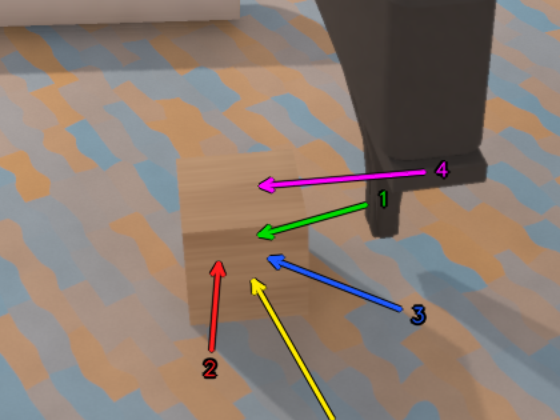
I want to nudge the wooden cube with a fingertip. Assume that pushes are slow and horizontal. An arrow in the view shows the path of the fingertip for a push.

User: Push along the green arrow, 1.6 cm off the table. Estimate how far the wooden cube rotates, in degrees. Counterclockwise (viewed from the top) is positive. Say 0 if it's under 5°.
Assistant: 0
